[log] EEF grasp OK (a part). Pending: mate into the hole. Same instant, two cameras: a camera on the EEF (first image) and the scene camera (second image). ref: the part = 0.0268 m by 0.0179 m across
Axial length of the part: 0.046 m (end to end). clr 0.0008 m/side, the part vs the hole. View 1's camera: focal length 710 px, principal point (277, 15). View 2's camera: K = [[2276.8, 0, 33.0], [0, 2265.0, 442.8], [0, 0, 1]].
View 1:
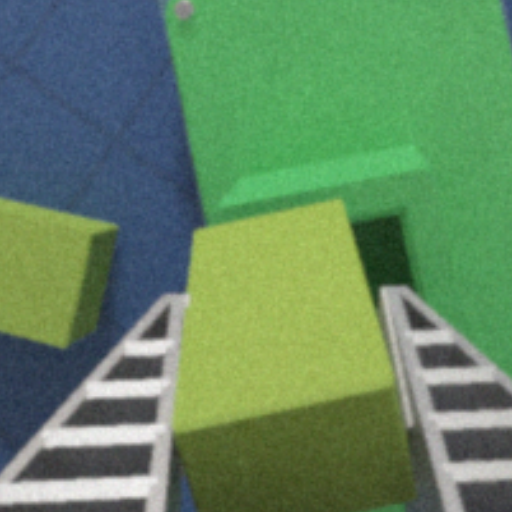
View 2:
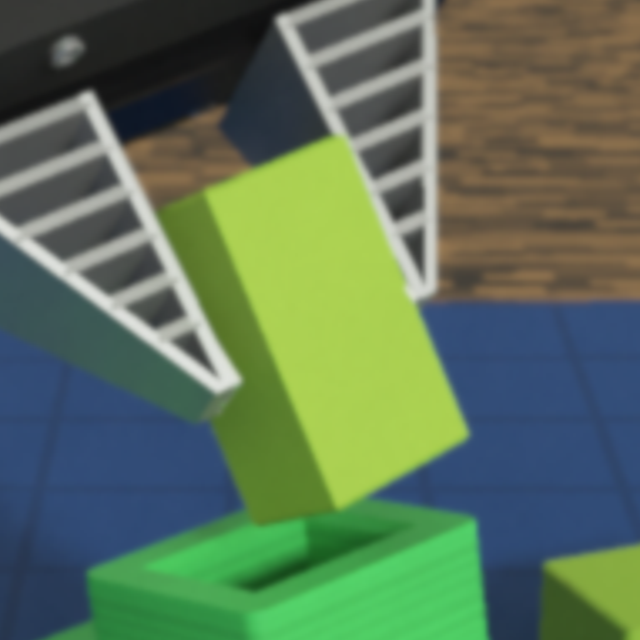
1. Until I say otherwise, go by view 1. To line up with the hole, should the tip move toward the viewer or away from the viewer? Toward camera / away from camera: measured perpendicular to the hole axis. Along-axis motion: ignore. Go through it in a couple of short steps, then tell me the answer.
View 1: tip at (278, 256), hole at (337, 280)
View 2: tip at (362, 483), hole at (280, 545)
Let g be the gap along the axis, d the offset away from view 1's camera, and s the offset to the right in view 1
s ≈ -11.6 mm
In view 1 it looks -2.7 mm out along the axis: 0.32 g + 0.94 d + 0.12 s = -2.7
In view 2 it looks 7.2 mm out along the axis: 0.95 g + 0.29 d - 0.09 s = 7.2
Solving: g = 7.7 mm, d = -4.0 mm
Answer: Away
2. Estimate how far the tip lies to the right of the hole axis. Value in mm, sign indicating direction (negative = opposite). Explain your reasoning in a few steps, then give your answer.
Tip at (278, 256), hole at (337, 280)
Gap along the axis ≈ 7.6 mm
Pushed straight in, it lands at (282, 244)
Its miss has a component of 61.0 px to the left
Scale that way ≈ 5.25 px/mm
Offset = 61.0 / 5.25 = 11.6 mm
Answer: -11.6
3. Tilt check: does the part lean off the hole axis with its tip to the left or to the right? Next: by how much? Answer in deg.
Left, 12°
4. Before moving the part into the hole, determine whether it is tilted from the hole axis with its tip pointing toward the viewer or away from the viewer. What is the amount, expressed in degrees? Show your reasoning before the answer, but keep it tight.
Tip at (278, 256)
30 mm back along its center line: (289, 373)
If it were straight, that would be at (254, 321)
The difference has a component of 45.0 px away from the viewer
At about 7.16 px/mm, that's 45.0 / 7.16 = 6.3 mm
Its back end leans asin(6.3 / 30) = 12° that way, so its tip points toward the viewer
Answer: Toward, 12°
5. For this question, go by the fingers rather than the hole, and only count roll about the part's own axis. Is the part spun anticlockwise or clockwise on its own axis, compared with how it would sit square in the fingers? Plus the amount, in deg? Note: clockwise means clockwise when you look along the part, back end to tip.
Anticlockwise, 12°
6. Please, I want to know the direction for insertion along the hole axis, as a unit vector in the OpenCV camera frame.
[0.11, 0.03, 0.99]
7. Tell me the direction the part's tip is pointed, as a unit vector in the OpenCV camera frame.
[-0.05, -0.22, 0.97]
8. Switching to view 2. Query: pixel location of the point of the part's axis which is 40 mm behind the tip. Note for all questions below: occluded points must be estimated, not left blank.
(251, 216)
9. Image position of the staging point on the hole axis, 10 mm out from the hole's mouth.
(271, 477)
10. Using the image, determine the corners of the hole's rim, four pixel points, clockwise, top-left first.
(158, 565), (302, 508), (400, 526), (255, 587)
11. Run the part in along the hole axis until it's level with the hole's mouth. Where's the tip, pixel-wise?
(368, 535)
